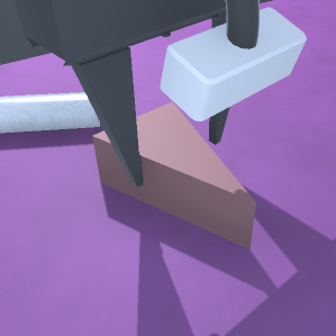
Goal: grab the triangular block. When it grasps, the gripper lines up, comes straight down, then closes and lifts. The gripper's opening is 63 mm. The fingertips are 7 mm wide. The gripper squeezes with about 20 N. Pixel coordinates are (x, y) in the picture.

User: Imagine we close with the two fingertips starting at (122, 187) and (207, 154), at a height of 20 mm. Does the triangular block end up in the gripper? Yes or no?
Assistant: Yes
